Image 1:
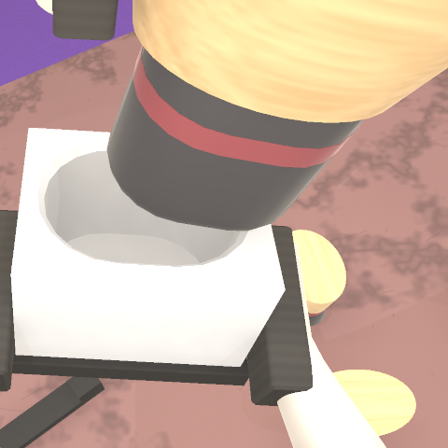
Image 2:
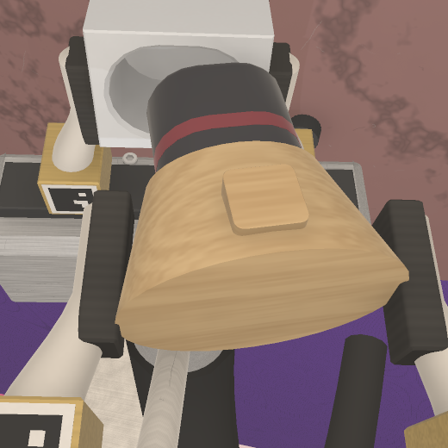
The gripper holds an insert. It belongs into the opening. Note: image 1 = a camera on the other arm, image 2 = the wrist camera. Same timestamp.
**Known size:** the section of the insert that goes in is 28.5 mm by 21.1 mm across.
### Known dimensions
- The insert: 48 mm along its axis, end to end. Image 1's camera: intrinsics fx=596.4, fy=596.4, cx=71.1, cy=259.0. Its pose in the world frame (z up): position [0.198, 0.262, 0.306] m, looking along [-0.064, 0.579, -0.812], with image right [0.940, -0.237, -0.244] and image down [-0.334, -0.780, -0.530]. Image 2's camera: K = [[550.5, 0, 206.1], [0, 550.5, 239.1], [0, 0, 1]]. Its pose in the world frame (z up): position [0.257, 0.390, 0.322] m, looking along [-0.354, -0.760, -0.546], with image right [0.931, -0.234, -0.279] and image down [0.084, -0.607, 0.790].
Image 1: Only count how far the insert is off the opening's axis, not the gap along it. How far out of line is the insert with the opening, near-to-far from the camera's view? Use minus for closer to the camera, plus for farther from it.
+3.7 mm
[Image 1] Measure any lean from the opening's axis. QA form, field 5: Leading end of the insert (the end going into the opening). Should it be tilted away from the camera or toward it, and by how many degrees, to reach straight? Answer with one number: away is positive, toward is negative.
-2°
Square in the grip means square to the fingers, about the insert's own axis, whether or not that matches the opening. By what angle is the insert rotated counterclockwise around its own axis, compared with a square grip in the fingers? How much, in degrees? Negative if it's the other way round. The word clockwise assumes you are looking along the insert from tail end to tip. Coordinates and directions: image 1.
0
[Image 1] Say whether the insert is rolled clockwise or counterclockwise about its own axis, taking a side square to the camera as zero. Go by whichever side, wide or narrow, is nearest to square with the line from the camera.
counterclockwise
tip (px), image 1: (197, 171)
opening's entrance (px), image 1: (144, 199)
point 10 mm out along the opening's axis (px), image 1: (155, 149)
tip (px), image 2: (213, 102)
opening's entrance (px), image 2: (179, 97)
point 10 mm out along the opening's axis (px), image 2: (177, 127)
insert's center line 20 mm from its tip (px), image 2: (231, 174)
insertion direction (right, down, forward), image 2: [-0.01, -0.78, 0.63]
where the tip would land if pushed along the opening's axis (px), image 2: (212, 90)
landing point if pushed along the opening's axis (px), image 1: (191, 192)
